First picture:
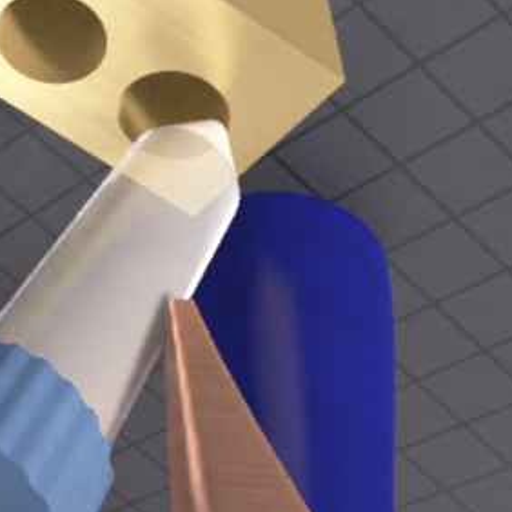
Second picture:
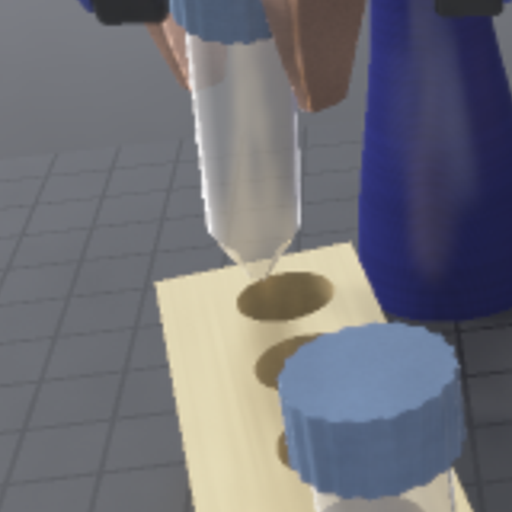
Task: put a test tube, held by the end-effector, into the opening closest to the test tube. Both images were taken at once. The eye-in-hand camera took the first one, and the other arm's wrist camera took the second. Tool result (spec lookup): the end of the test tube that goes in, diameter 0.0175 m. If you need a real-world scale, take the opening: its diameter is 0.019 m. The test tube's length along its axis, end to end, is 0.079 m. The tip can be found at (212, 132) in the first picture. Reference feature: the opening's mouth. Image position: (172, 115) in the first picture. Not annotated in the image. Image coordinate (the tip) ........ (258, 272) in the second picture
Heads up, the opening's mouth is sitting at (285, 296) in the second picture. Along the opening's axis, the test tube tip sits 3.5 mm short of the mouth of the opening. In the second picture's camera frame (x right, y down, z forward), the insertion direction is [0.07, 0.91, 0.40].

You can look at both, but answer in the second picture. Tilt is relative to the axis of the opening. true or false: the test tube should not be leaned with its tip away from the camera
true
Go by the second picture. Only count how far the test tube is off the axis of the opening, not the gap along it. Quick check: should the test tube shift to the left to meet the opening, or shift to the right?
It should shift to the right.
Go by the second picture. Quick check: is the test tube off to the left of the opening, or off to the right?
It's off to the left.
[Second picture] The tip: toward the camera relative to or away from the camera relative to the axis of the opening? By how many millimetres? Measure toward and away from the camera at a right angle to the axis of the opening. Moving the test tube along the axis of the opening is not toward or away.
5 mm away
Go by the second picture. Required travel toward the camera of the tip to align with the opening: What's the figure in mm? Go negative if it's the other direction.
5
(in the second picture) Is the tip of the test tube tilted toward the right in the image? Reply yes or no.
no
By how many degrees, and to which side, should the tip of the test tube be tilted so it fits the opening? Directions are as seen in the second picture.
3° to the right
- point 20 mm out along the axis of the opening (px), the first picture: (170, 204)
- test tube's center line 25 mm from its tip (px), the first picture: (160, 212)
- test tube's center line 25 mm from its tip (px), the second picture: (251, 183)
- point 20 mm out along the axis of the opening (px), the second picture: (271, 203)
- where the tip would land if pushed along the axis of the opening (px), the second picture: (261, 287)
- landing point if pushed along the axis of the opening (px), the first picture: (212, 118)
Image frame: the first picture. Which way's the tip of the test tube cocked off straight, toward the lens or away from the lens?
Away
